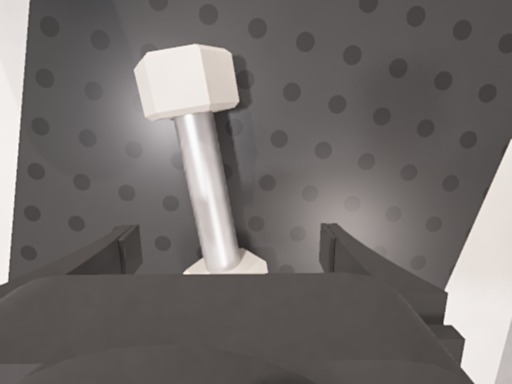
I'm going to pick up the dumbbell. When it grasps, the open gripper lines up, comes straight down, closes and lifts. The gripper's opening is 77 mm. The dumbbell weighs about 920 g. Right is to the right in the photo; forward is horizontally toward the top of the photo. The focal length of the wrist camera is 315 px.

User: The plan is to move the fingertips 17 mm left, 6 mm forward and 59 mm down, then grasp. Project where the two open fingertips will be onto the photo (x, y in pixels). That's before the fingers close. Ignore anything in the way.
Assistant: [146, 196] and [272, 195]

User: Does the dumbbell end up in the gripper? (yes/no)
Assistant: no

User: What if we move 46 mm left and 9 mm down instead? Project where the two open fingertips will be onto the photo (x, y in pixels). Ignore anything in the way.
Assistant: [47, 236] and [215, 234]

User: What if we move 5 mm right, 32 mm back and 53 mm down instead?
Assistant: [183, 257] and [307, 256]
